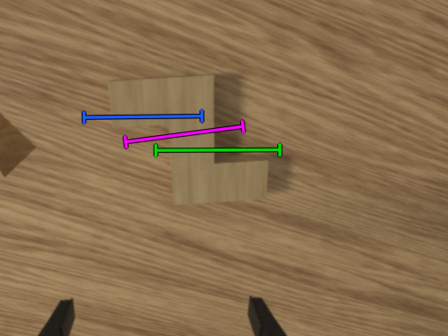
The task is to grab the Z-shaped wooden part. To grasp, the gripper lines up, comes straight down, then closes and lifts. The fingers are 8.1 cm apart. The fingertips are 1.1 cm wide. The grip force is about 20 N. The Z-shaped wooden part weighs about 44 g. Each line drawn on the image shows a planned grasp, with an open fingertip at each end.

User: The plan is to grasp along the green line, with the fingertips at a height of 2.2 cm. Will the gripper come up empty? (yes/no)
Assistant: yes
